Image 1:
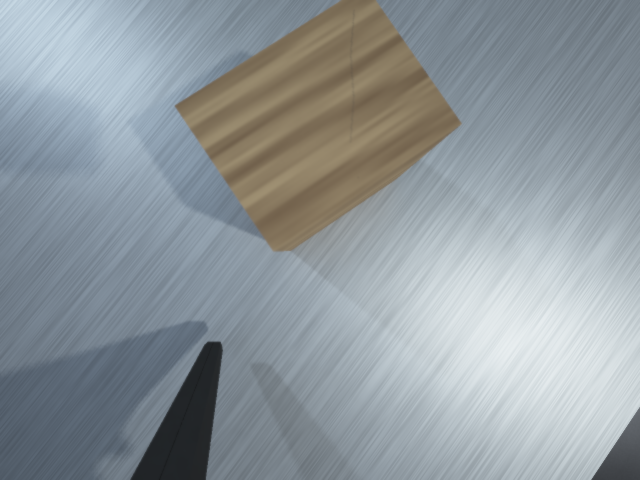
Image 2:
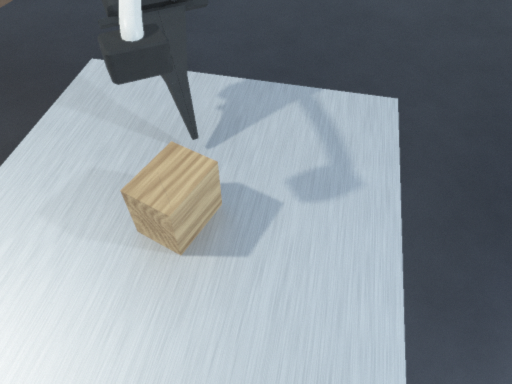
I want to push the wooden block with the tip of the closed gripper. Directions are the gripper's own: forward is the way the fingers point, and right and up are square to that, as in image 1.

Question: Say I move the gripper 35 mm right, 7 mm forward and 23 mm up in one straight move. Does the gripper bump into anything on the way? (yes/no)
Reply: no

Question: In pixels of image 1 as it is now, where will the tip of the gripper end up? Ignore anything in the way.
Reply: [299, 293]
